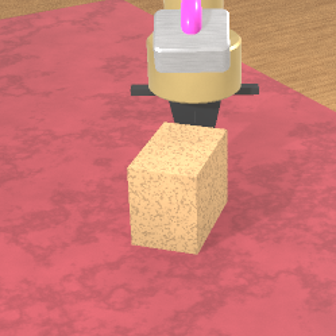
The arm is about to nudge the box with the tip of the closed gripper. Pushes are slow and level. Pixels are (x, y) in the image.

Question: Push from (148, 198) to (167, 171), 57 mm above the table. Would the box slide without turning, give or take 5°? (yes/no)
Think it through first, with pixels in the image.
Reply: In the image, it goes mostly up.
The center of mass is at (180, 185). Projected to the push's height, it's at (179, 157).
The push's line passes through the center of mass.
Pushing up, through the center of mass, slides it with almost no turn.
Answer: yes
